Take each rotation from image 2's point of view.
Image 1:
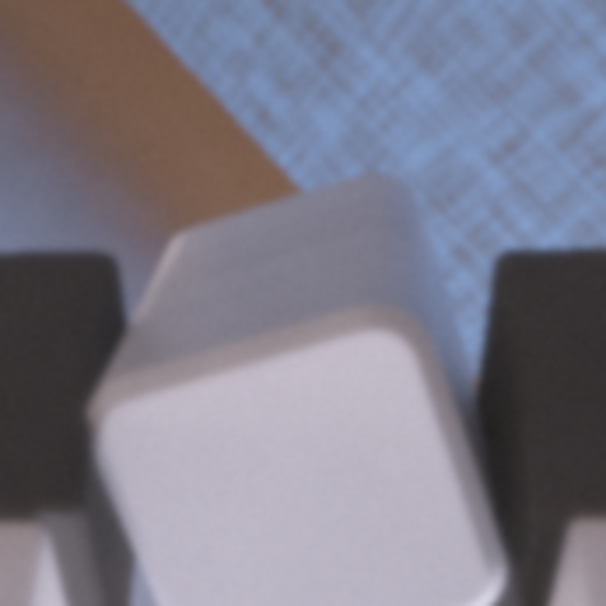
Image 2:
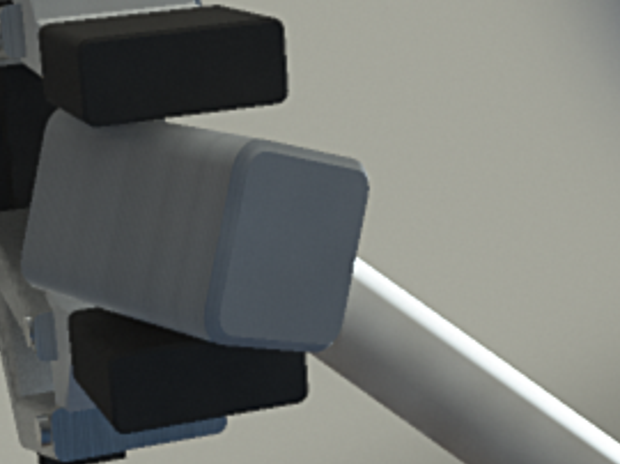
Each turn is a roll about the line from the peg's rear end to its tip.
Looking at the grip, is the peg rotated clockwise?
yes
